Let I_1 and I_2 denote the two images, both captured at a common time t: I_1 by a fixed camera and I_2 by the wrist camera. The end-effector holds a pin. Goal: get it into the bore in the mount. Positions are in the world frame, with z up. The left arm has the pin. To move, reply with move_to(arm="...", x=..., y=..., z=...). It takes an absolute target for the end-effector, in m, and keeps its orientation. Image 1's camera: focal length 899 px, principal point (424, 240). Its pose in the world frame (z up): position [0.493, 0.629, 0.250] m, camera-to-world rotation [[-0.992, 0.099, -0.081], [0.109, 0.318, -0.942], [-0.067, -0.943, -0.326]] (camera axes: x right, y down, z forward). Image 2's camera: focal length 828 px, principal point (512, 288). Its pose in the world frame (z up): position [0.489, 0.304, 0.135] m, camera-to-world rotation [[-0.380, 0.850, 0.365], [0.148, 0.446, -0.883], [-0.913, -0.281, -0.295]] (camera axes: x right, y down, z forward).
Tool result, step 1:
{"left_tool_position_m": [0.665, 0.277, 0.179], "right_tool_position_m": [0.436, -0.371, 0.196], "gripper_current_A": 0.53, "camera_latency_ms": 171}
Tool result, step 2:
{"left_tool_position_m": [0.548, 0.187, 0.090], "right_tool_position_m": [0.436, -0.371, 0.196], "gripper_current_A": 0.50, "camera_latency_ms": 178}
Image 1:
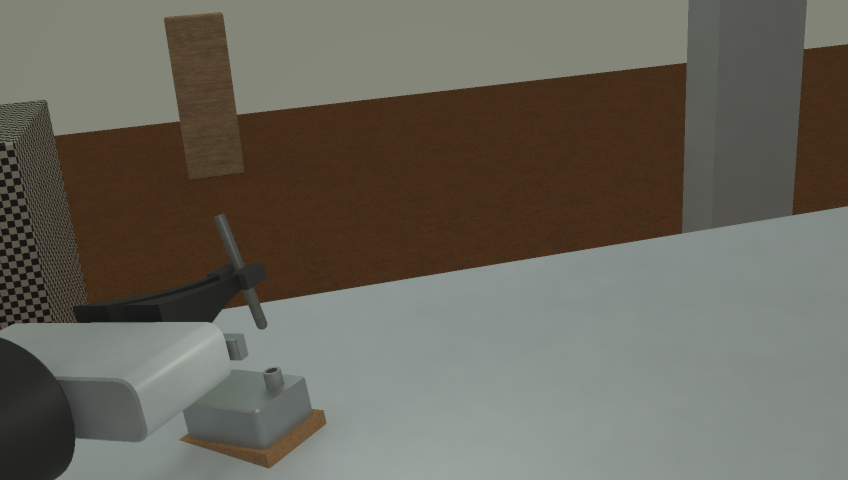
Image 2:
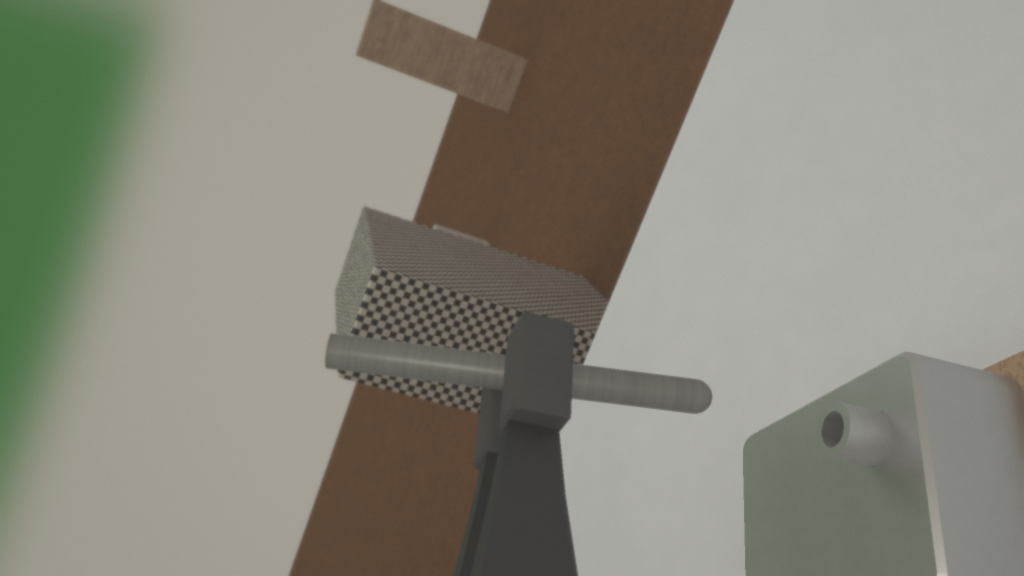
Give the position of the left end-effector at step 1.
[0.665, 0.277, 0.179]
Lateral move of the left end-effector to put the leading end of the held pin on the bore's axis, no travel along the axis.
move_to(arm="left", x=0.549, y=0.186, z=0.090)
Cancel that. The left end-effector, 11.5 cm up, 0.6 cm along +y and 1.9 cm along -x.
move_to(arm="left", x=0.529, y=0.193, z=0.205)
